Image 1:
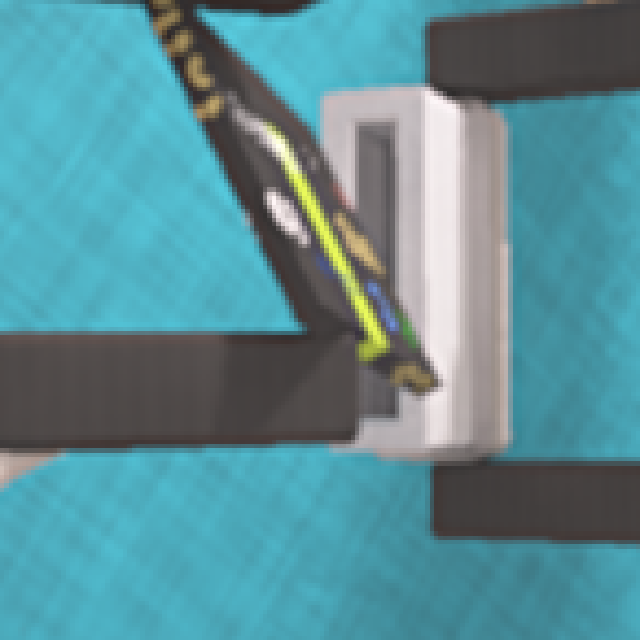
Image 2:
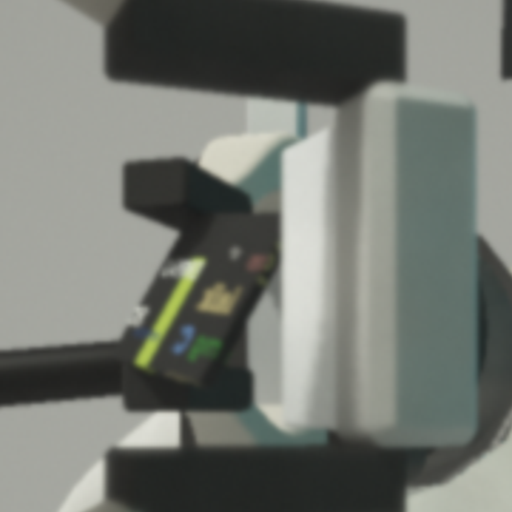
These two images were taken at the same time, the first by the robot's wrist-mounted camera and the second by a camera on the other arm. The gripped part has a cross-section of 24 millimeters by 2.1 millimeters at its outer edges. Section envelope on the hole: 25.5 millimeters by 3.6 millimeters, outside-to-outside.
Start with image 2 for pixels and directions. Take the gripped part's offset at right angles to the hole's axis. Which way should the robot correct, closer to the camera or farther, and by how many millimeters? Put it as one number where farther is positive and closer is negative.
+3.1 mm
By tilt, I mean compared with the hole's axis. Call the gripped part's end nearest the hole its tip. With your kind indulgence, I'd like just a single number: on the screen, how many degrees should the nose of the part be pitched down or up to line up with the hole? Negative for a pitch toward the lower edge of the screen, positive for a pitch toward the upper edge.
+8.9°
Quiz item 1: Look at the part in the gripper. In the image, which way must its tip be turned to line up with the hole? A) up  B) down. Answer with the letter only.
A
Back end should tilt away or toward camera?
away
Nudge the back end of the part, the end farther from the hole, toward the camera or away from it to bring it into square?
Away from it
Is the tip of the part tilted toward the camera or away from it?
away
